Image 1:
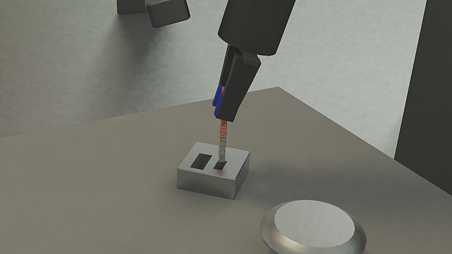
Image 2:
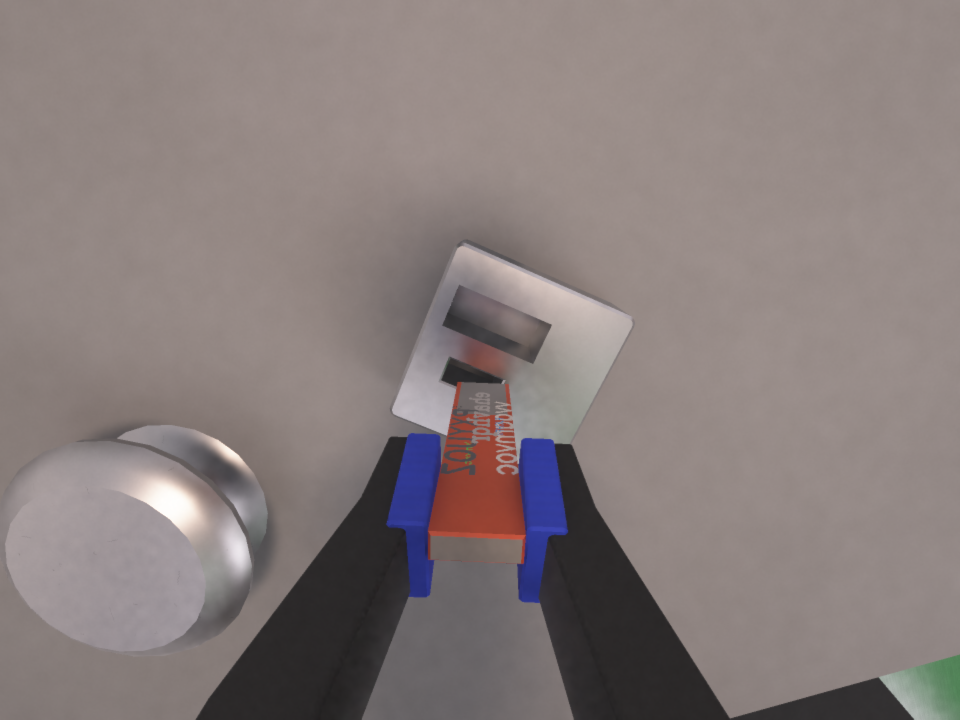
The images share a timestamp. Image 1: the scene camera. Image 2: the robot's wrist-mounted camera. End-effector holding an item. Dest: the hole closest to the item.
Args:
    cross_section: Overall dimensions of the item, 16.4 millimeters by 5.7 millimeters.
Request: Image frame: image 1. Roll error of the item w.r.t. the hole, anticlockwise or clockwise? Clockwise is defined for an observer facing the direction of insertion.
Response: Anticlockwise

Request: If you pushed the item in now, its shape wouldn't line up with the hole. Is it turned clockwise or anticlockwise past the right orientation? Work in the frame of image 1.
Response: It's turned anticlockwise past it.
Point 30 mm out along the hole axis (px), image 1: [221, 139]

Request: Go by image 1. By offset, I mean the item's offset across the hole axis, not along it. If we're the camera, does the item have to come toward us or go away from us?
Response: toward us

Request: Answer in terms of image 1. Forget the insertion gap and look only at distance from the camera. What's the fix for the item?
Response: Move it toward the camera.
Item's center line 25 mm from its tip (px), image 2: [481, 422]
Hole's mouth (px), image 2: [471, 380]
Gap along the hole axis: 5.6 mm
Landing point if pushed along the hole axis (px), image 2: [483, 385]
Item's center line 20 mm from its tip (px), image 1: [222, 141]

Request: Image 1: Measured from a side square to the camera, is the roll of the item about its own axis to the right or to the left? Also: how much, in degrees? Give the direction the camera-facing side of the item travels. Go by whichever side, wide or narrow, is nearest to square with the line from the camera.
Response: Unclear from this view: probably between 7.0° left and 23.0° right. A closer look or another angle would help.
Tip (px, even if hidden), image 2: [482, 390]
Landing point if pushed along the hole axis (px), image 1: [221, 163]
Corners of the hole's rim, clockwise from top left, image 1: [218, 159], [226, 161], [221, 170], [213, 168]
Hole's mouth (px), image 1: [220, 164]
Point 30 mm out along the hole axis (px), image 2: [467, 416]
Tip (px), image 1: [221, 158]
